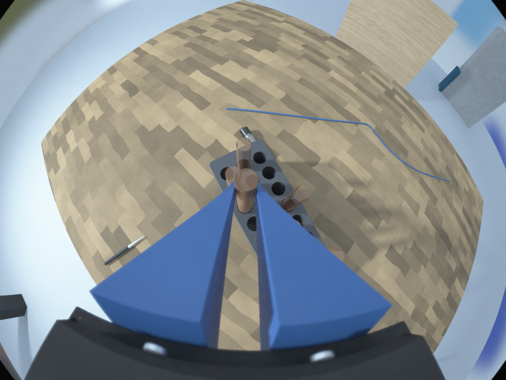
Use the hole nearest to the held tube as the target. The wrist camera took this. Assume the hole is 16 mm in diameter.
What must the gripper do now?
It's lined up and straight, so slide it straight in.
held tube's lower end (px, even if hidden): x=244, y=206
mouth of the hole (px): x=244, y=206
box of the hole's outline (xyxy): [237, 199, 252, 213]
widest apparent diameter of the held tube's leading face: 12 px
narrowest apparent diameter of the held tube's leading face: 12 px
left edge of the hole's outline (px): x=237, y=206
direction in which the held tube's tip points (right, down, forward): [-0.05, 0.26, 0.96]
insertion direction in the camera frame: [-0.05, 0.26, 0.96]
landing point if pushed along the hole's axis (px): x=244, y=206
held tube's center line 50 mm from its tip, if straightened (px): x=245, y=195
